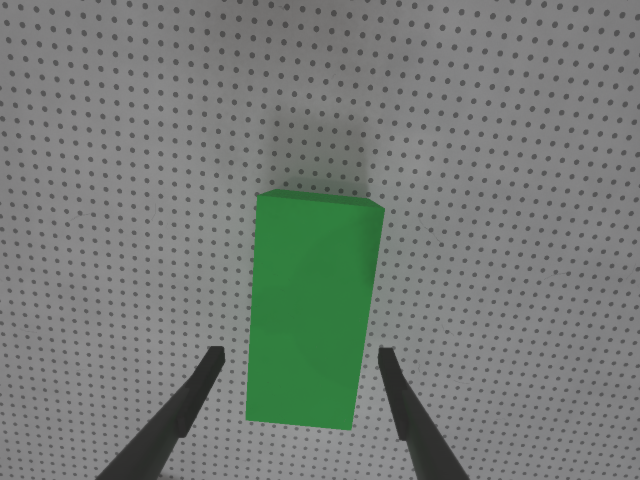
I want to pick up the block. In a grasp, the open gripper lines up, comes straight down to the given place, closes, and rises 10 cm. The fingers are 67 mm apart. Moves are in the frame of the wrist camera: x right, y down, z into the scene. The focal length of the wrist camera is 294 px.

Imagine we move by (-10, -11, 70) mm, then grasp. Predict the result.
A finger hits the block on the way in.
